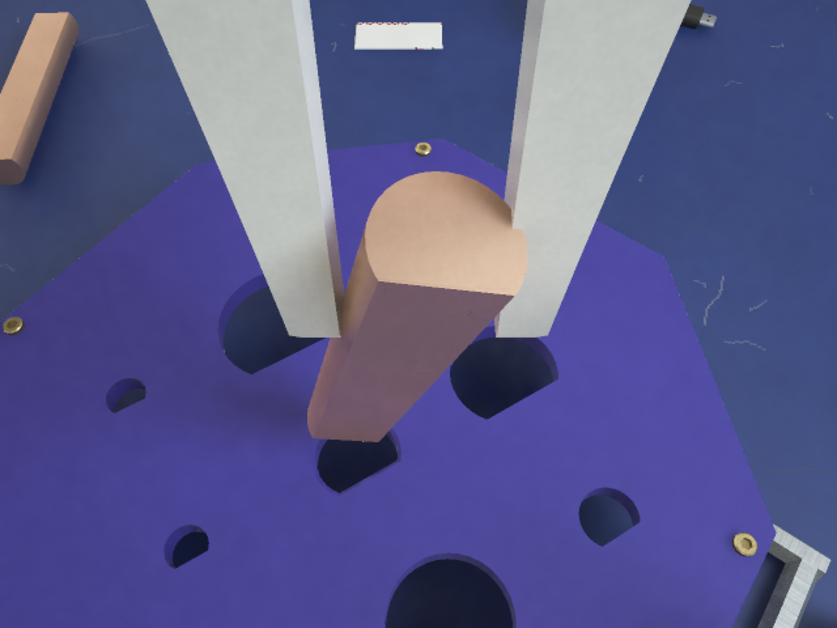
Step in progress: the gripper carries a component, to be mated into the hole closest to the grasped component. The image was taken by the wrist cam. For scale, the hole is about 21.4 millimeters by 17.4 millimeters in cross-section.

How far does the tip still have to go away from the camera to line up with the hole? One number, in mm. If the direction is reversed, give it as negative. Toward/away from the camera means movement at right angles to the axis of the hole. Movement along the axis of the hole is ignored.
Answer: -2

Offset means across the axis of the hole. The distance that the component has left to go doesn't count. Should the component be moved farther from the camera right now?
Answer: No

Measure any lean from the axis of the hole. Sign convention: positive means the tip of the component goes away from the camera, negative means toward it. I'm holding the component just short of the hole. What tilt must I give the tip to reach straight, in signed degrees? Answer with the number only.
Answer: -13

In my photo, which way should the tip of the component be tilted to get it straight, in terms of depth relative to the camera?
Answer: Toward the camera

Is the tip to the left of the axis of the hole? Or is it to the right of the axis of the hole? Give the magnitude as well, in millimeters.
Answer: 0 mm

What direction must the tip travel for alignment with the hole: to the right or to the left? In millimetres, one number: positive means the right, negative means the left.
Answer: 0

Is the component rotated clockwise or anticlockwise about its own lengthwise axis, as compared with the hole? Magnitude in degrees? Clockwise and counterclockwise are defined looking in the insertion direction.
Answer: Clockwise, 31°

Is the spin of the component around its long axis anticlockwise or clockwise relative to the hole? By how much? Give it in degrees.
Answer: Clockwise, 31°

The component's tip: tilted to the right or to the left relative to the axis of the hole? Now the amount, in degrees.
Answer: Left, 9°

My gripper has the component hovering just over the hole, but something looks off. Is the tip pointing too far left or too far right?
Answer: Too far left.
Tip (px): (347, 417)
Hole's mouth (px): (356, 453)
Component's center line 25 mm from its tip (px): (362, 391)
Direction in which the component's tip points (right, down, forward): [-0.22, 0.35, 0.91]
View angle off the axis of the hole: 20°
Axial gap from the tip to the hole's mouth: 19 mm
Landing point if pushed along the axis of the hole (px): (353, 446)
